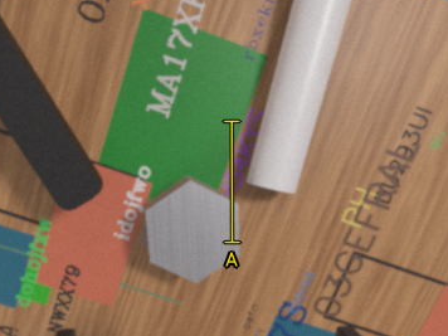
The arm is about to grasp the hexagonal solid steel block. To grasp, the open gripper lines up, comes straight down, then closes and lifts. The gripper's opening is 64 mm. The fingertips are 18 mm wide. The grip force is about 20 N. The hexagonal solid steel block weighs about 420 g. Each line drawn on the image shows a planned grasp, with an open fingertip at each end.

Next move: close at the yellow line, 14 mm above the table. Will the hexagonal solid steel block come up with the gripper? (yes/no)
no
